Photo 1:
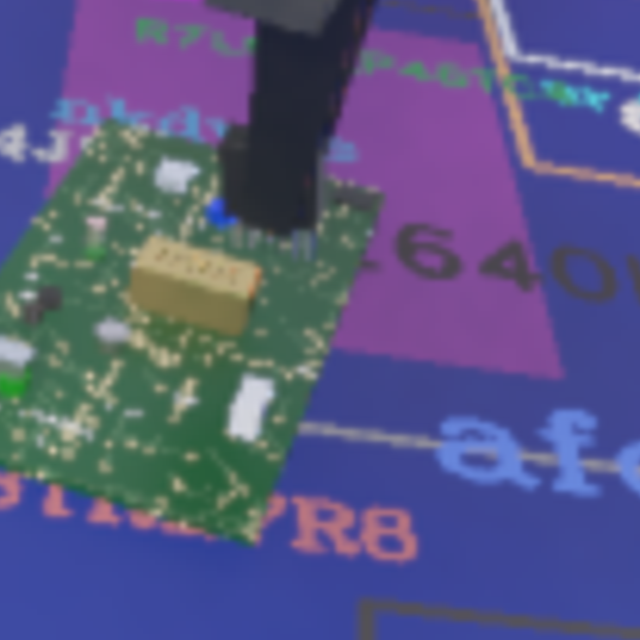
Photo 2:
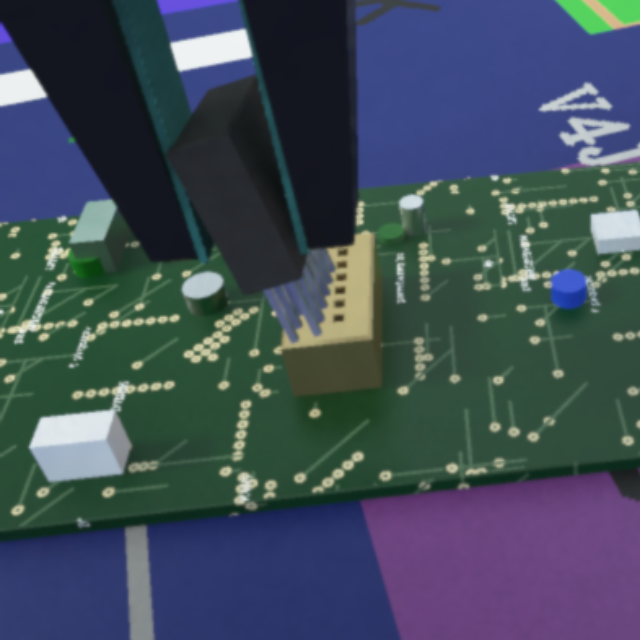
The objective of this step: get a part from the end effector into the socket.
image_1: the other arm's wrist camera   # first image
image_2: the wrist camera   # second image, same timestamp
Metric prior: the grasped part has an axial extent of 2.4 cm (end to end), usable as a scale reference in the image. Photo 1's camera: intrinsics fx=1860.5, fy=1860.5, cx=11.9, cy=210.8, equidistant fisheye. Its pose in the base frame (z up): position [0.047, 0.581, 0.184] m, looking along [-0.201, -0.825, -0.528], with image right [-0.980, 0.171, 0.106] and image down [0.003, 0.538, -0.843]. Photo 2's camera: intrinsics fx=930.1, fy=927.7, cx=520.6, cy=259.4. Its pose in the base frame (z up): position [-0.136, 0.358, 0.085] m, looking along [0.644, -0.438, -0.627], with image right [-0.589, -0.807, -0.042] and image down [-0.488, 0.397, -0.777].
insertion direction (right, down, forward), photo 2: [0.04, 0.78, 0.63]
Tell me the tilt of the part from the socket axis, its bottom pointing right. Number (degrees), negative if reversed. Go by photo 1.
11
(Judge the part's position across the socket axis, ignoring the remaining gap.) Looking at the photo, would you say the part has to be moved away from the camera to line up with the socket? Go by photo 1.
Yes
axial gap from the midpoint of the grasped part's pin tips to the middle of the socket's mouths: 7.6 mm
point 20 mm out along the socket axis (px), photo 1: (217, 165)
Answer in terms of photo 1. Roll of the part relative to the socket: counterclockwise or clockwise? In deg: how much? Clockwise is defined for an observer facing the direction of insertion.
1° clockwise
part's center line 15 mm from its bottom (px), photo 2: (255, 186)
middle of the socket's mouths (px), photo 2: (330, 284)
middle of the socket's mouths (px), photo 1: (198, 265)
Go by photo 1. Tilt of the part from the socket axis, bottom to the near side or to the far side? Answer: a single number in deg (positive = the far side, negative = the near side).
13
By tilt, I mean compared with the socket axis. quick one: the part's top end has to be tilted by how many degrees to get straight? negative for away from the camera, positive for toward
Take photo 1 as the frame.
-13°
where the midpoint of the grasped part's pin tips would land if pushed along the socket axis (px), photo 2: (327, 353)
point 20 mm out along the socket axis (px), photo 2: (299, 148)
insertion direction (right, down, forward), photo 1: [-0.11, 0.84, 0.53]
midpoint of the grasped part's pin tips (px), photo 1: (275, 246)
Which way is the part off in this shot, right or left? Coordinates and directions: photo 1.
It's off to the right.
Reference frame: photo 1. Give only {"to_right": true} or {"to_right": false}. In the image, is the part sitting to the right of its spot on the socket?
{"to_right": true}
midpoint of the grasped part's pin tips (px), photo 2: (315, 303)
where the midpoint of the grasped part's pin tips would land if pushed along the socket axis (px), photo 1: (267, 283)
